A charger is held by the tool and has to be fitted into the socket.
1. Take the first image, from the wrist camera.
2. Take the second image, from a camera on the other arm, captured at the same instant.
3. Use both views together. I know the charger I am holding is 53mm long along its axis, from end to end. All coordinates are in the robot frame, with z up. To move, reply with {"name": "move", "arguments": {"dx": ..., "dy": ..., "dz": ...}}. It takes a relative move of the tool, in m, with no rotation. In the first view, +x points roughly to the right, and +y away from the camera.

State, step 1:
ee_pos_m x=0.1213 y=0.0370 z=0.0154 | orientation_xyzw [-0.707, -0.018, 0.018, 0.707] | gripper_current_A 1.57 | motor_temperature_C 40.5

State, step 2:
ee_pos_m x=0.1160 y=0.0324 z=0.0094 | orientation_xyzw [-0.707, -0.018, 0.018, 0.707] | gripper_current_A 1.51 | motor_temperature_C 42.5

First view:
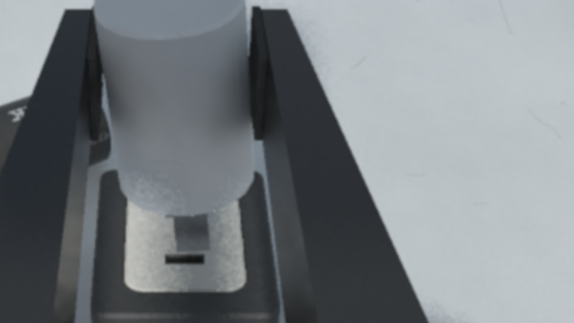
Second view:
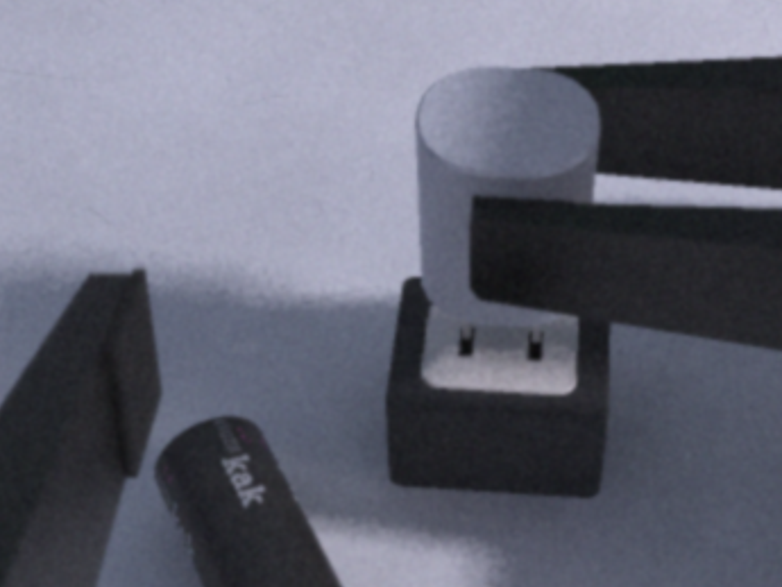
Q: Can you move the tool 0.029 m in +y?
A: {"name": "move", "arguments": {"dx": 0.0000, "dy": 0.0290, "dz": 0.0000}}

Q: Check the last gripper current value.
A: 1.51 A
